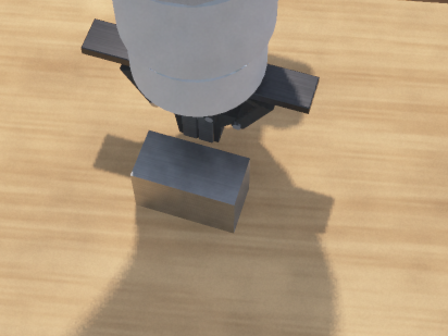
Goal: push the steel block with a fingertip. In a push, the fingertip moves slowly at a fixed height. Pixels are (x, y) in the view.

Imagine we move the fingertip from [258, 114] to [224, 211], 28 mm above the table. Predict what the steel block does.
It slides, and turns clockwise by about 55° (seen from above).
